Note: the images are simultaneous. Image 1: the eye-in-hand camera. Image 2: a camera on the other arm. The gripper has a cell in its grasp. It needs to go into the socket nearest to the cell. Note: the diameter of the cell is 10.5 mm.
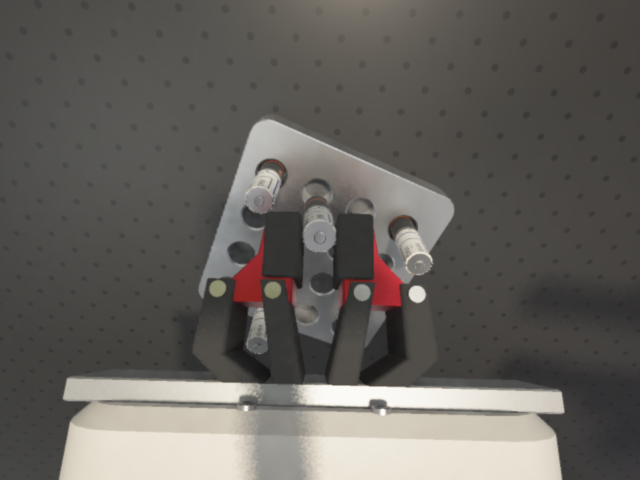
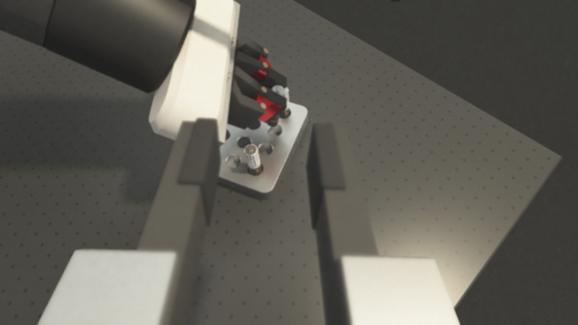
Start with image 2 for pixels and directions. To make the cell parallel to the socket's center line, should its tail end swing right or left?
left
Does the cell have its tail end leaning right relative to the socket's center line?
yes
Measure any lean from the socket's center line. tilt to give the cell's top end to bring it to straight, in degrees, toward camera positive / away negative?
-3°
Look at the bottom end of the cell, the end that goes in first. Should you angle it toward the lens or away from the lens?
toward
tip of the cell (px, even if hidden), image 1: [316, 207]
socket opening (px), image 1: [317, 193]
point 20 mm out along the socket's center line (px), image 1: [316, 210]
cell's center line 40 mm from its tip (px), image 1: [319, 233]
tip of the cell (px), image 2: [272, 122]
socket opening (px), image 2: [275, 130]
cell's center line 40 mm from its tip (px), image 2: [277, 93]
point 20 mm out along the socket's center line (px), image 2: [273, 117]
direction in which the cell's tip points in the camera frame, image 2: [-0.14, 0.44, 0.89]
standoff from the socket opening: 12.9 mm
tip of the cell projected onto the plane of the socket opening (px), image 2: [273, 130]
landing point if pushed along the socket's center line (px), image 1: [317, 197]
